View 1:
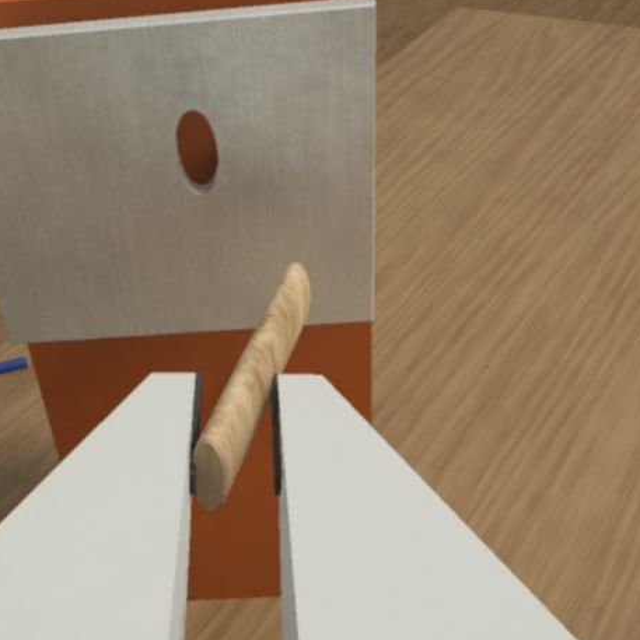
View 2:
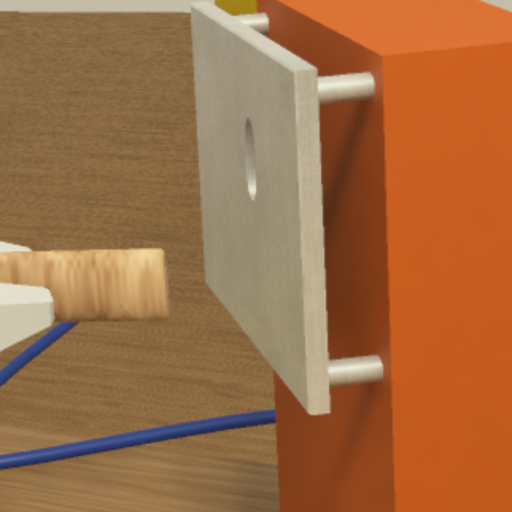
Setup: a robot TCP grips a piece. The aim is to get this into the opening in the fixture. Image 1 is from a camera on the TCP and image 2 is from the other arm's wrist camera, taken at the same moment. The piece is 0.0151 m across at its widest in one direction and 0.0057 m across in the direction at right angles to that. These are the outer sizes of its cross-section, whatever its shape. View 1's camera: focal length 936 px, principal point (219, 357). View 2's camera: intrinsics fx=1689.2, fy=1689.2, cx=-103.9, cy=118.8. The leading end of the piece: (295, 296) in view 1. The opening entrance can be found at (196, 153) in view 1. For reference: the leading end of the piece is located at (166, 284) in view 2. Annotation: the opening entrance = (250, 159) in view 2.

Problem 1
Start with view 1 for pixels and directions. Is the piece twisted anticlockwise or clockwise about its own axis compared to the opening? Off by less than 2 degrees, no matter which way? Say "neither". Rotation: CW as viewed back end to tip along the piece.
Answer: clockwise
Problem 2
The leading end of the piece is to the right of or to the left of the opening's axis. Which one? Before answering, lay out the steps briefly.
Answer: Tip at (295, 296), opening at (196, 153)
Gap along the axis ≈ 21.9 mm
Pushed straight in, it lands at (290, 233)
Its miss has a component of 93.6 px to the right
Scale that way ≈ 5.2 px/mm
Offset = 93.6 / 5.2 = 18.0 mm
So: right
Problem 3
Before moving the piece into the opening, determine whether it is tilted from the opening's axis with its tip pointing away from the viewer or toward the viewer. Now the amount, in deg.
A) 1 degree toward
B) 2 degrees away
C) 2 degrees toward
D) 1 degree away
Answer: C
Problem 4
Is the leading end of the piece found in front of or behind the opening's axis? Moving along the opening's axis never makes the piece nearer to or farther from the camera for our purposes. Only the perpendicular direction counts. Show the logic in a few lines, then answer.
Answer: View 1: tip at (295, 296), opening at (196, 153)
View 2: tip at (166, 284), opening at (250, 159)
Let g be the gap along the axis, d the offset away from view 1's camera, and s the offset to the right in view 1
s ≈ 18.0 mm
In view 1 it looks 23.1 mm out along the axis: 0.44 g + 0.89 d - 0.1 s = 23.1
In view 2 it looks 18.6 mm out along the axis: 0.97 g + 0.09 d - 0.23 s = 18.6
Solving: g = 21.8 mm, d = 17.2 mm
So: behind
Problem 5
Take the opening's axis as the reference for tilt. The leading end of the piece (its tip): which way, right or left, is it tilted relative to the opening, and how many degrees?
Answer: Right, 18°
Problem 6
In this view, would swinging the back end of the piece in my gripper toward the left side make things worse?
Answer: Yes
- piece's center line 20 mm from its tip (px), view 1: (262, 364)
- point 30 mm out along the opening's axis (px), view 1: (189, 236)
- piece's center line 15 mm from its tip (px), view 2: (89, 286)
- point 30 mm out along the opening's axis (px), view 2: (103, 175)
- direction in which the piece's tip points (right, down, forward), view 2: [0.97, -0.04, -0.26]
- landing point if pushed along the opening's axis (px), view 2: (278, 272)
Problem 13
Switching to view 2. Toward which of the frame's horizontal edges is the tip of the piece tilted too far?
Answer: Toward the bottom edge
